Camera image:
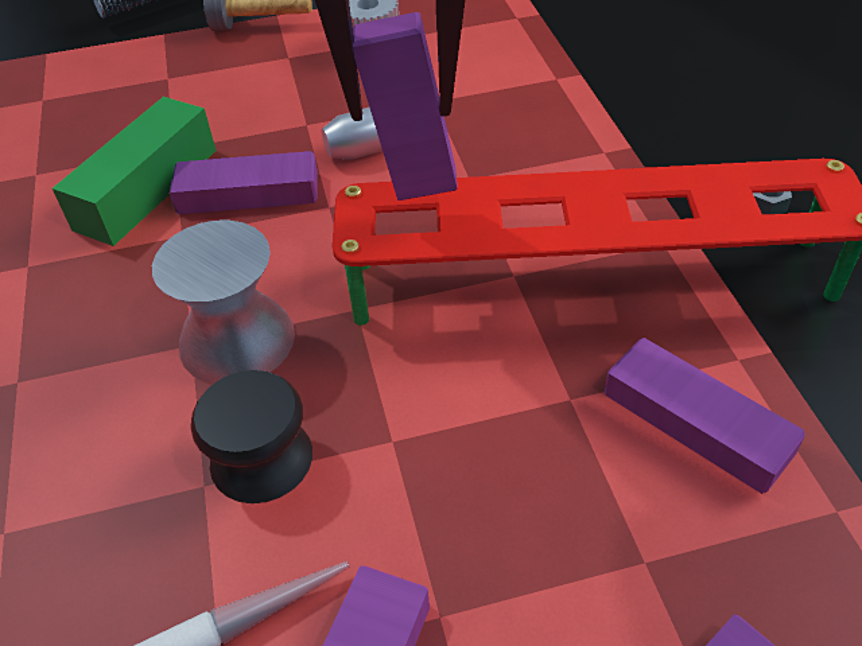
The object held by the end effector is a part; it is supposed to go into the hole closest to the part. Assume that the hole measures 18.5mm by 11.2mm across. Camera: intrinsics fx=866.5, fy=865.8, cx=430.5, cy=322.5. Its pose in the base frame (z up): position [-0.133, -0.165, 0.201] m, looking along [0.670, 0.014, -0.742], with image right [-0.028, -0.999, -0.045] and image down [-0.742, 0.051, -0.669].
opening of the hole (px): (405, 218)
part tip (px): (427, 186)
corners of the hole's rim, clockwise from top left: (375, 208), (436, 204), (437, 229), (374, 232)
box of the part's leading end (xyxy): [401, 173, 454, 200]
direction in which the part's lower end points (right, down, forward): [0.20, 0.66, 0.72]
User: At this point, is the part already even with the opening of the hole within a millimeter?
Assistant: no
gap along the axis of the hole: 10.9 mm
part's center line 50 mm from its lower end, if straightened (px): (418, 27)
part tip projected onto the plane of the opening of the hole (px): (429, 215)
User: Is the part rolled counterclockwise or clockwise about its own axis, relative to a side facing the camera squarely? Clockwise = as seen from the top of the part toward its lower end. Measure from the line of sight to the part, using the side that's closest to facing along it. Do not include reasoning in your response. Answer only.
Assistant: clockwise
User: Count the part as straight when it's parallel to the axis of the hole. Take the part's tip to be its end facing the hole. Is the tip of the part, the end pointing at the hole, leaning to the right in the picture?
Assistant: Yes
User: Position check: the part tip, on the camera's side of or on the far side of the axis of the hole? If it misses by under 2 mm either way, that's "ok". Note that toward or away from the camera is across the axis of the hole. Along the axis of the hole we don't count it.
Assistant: ok
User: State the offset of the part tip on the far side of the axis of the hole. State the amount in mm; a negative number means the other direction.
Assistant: 0.6
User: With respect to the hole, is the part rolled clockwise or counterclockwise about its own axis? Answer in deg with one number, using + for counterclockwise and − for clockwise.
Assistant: 0
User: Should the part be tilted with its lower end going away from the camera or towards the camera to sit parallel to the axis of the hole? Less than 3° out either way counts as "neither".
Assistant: neither
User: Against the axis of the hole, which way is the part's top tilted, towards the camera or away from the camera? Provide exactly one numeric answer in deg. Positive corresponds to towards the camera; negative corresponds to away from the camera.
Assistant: -1
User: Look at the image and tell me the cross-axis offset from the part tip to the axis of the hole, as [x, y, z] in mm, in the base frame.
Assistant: [-0.9, 7.1, 0.0]
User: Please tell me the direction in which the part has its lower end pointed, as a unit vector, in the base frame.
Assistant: [-0.01, -0.16, -0.99]
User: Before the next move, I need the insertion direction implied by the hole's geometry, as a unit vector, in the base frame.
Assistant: [0.00, 0.00, -1.00]
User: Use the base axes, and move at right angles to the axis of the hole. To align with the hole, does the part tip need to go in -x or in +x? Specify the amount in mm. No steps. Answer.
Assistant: -x, 0.9 mm
